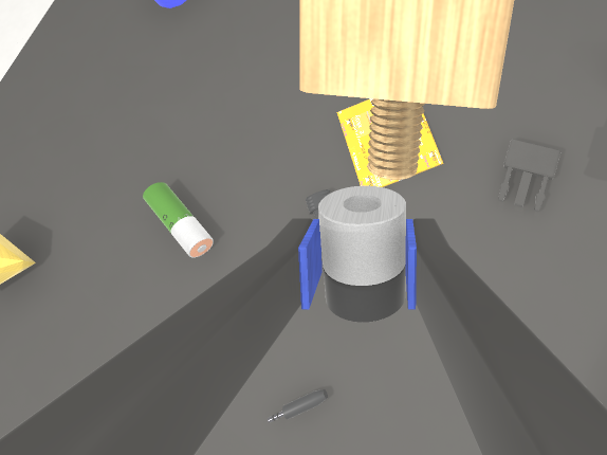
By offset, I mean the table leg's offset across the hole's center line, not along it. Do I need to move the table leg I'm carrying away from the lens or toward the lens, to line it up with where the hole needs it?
I need to move it away from the lens.
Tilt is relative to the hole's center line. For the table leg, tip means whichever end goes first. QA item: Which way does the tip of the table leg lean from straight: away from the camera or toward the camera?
The tip leans 3° away from the camera.
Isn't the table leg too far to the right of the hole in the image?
Yes
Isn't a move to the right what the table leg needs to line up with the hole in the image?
No
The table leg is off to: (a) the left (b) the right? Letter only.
b
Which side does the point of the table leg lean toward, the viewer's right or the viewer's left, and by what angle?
The viewer's left, 5°
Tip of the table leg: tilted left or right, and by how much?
Left by 5°
